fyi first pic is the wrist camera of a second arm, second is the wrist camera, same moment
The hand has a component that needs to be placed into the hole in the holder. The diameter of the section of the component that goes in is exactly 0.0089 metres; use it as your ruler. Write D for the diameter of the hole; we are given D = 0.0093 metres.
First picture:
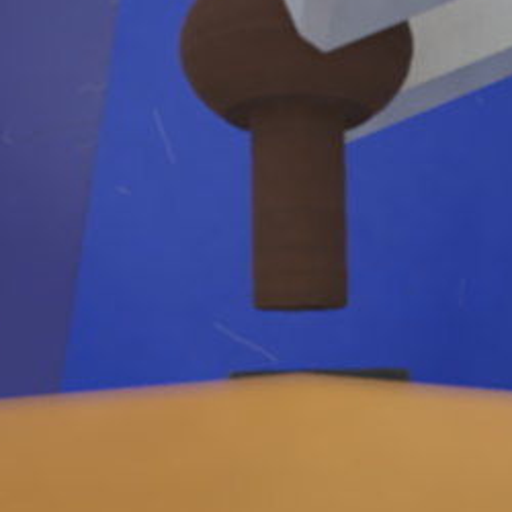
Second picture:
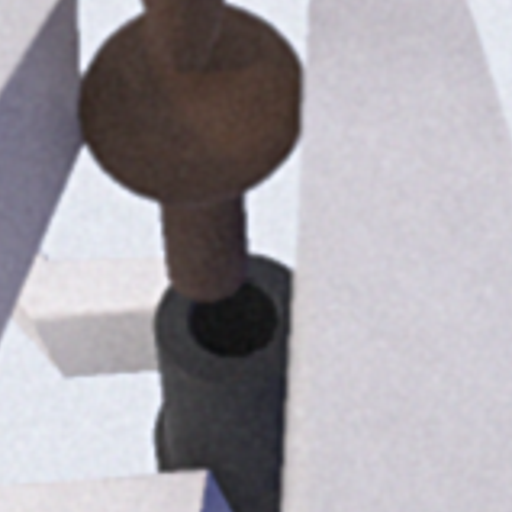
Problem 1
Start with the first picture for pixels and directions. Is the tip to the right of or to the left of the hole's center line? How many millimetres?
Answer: Left, 1.6 mm

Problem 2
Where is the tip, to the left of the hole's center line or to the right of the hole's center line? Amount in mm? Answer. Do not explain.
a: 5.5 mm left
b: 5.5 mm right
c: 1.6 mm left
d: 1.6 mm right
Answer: c

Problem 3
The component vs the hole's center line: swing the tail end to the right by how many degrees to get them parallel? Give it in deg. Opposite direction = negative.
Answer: 0

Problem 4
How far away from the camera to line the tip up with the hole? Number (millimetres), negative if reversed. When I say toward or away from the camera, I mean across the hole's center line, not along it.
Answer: 2.7

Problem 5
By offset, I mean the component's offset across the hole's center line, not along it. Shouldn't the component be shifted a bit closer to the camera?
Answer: No

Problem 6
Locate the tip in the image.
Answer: (300, 308)

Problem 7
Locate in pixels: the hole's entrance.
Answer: (318, 369)

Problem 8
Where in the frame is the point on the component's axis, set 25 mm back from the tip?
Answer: (296, 44)

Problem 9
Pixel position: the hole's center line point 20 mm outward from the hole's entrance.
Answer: (315, 161)

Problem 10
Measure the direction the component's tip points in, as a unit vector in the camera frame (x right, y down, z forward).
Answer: [0.02, 0.99, -0.10]

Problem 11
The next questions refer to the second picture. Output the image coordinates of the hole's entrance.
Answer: (234, 315)

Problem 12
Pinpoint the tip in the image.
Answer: (208, 267)

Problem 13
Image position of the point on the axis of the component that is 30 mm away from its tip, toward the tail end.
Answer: (190, 54)

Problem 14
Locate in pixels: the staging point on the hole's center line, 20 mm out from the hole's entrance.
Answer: (225, 185)

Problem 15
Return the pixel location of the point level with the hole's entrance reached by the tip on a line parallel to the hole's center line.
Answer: (210, 301)

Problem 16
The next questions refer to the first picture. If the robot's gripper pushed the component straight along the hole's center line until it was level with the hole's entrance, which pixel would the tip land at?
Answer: (301, 369)

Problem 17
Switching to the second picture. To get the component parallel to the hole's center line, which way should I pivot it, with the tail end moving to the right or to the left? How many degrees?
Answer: 0°

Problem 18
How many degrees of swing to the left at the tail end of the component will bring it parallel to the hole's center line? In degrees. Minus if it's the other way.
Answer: 0
